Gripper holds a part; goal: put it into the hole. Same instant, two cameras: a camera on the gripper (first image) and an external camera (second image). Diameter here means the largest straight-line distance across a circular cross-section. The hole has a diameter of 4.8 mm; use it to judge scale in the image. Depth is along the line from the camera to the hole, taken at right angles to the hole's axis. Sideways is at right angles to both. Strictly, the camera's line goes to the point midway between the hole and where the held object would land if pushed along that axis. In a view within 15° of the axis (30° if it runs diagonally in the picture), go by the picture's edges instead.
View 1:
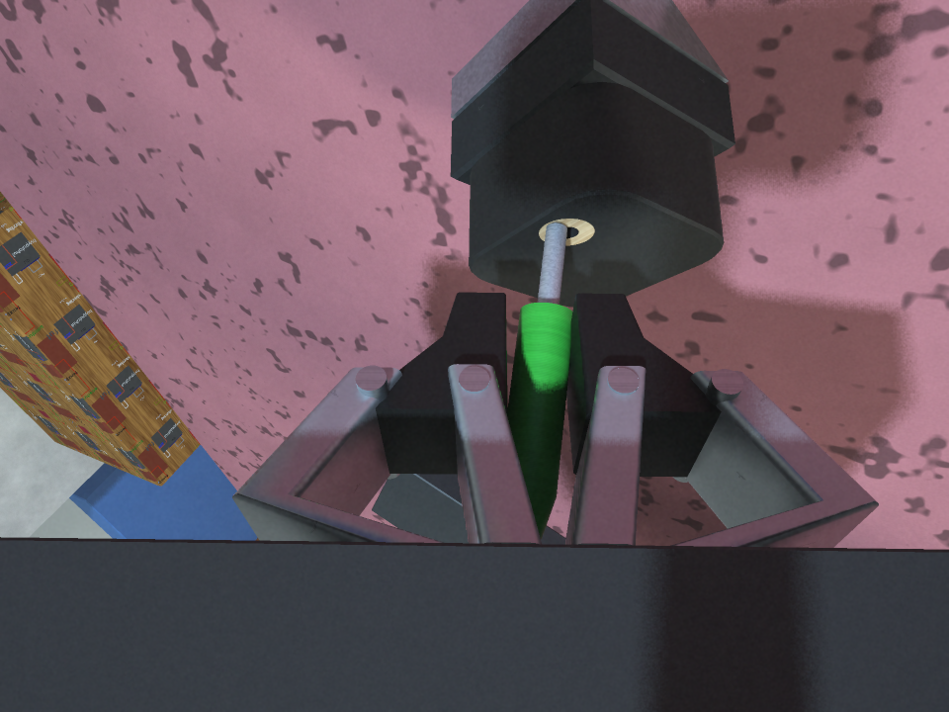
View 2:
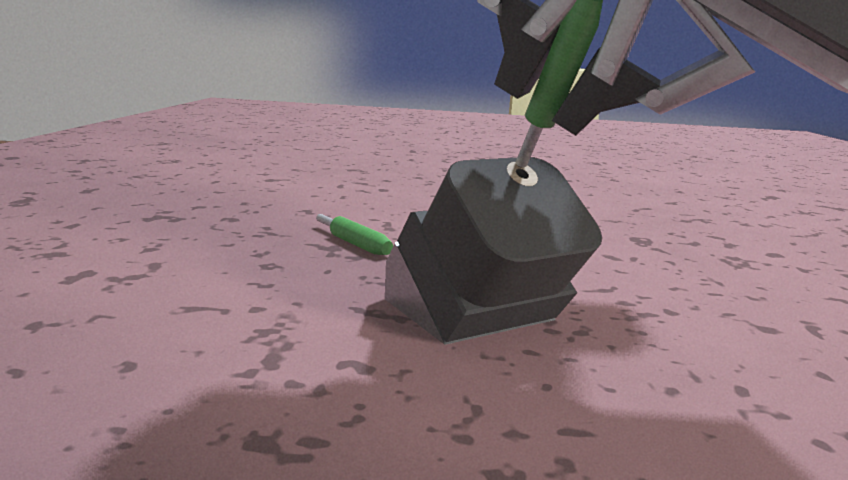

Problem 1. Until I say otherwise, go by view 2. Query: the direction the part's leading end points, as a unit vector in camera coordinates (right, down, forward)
[-0.23, 0.70, 0.68]

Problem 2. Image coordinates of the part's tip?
(520, 164)

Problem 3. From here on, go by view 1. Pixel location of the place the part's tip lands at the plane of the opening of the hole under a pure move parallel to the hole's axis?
(557, 224)

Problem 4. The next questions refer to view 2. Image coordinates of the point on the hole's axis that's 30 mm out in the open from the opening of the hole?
(567, 100)

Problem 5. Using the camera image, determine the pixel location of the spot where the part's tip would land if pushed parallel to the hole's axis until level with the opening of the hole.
(520, 165)

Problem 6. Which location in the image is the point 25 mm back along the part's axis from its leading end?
(548, 99)

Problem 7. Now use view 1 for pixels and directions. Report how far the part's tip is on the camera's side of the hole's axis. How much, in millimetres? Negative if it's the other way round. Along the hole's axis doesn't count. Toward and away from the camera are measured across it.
3

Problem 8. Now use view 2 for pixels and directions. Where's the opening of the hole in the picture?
(522, 173)

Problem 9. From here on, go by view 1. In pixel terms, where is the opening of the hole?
(566, 232)

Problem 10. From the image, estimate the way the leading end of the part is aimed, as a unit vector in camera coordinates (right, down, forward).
[0.14, -0.94, 0.31]

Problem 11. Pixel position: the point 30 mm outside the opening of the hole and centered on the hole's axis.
(571, 381)

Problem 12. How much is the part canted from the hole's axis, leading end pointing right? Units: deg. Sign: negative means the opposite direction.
7

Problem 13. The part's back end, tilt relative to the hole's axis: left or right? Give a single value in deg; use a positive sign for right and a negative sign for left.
-7

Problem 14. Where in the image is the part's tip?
(557, 225)

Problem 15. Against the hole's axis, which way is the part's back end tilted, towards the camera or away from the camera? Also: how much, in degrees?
towards, 1°

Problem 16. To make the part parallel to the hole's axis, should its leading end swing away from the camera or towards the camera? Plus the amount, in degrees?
towards, 1°

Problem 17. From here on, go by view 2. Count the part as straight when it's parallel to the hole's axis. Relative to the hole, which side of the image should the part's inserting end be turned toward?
Left
